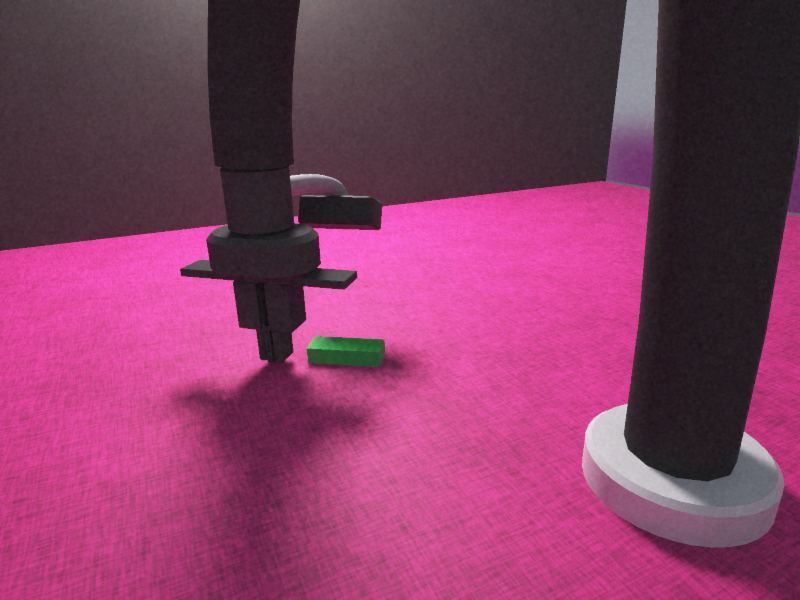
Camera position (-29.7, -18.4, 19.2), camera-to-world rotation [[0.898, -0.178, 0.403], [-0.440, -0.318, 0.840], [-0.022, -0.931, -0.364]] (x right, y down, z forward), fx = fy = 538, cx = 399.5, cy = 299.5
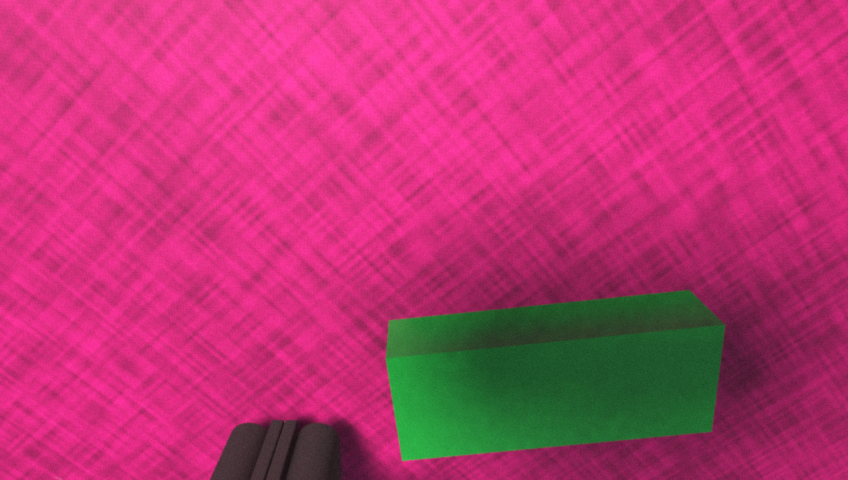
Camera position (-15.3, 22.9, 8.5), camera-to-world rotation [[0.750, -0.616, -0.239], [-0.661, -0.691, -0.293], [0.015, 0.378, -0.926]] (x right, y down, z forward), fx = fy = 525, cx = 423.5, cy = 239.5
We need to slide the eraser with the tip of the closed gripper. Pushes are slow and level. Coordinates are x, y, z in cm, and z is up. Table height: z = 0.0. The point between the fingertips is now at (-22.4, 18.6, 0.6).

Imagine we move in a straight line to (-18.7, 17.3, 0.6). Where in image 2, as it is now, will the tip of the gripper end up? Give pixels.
(476, 398)

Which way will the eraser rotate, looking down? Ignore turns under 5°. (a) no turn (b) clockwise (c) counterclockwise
a
